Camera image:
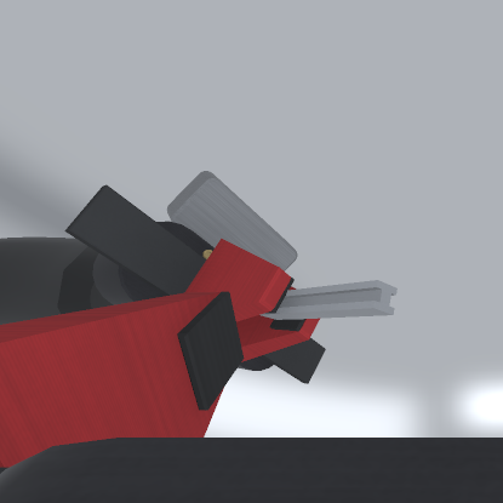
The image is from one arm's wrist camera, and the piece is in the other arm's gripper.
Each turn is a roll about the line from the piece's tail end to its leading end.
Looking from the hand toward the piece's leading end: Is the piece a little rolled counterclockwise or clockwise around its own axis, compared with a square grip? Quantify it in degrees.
clockwise, 19°
